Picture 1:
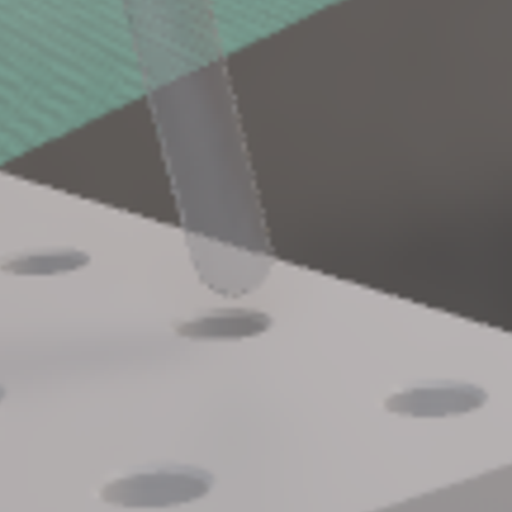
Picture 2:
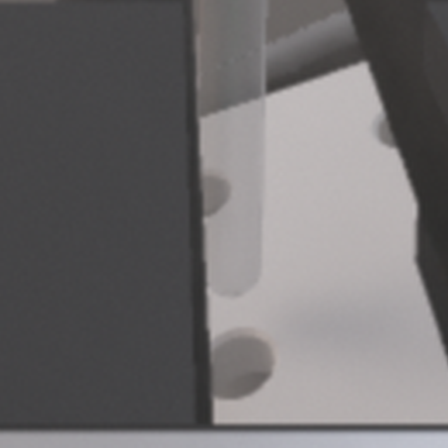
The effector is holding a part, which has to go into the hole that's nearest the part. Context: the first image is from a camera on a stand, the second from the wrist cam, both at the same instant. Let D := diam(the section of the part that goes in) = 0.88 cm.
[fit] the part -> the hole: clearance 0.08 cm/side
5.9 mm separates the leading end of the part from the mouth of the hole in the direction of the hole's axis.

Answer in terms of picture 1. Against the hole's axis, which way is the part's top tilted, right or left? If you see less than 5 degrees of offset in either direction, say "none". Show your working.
Leading end at [241, 288]
30 mm back along its center line: [179, 52]
If it were straight, that would be at [231, 22]
The difference has a component of 52.8 px left
At about 9.47 px/mm, that's 52.8 / 9.47 = 5.6 mm
Its top leans asin(5.6 / 30) = 11° that way, so its leading end points right
So: Left
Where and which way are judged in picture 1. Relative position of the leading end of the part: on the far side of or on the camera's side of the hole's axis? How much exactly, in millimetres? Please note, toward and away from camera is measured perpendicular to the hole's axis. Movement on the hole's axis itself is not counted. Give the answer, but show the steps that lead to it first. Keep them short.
Picture 1: leading end at [241, 288], hole at [221, 323]
Picture 2: leading end at [229, 290], hole at [236, 362]
Let g be the gap along the axis, d the offset away from picture 1's camera, and s the offset to the right in picture 1
s ≈ 2.4 mm
In picture 1 it looks 3.8 mm out along the axis: 0.95 g + 0.3 d = 3.8
In picture 2 it looks 8.5 mm out along the axis: 0.72 g - 0.51 d + 0.47 s = 8.5
Solving: g = 5.9 mm, d = -6.1 mm
So: Camera's side, 6.1 mm
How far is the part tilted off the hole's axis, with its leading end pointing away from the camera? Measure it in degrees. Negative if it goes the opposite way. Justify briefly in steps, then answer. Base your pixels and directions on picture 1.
If it were straight, the part would be seen about 73° from end-on
It's seen about 59° from end-on
Its top leans 73 - 59 = 14° towards the camera, so its leading end points away from the camera
So: +14
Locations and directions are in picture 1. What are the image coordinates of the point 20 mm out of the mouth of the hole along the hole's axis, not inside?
[214, 153]
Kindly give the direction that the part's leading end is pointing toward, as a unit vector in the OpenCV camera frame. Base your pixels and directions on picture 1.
[0.15, 0.83, 0.53]
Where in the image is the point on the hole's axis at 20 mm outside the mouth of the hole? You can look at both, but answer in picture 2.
[194, 246]
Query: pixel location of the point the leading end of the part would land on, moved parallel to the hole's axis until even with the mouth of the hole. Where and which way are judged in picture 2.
[241, 323]
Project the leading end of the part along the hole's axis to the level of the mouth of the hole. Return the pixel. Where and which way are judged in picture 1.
[243, 339]
